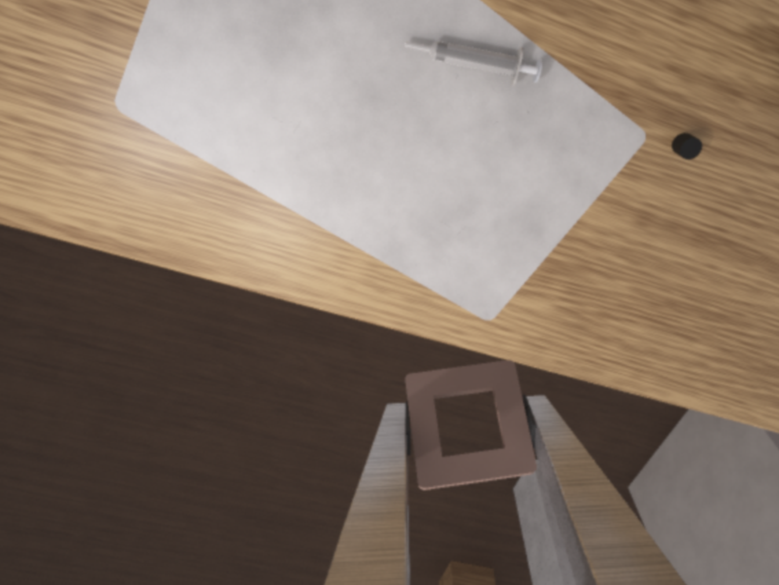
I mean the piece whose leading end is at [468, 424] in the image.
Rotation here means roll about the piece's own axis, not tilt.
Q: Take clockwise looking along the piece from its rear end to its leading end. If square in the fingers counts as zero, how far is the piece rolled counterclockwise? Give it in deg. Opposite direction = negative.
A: 5

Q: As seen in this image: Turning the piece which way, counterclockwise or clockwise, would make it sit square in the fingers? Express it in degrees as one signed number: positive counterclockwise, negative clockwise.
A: -5

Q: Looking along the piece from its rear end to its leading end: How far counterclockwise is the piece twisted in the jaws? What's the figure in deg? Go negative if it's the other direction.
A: 5

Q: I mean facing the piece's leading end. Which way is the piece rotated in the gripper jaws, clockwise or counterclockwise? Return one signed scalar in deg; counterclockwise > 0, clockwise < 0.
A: -5
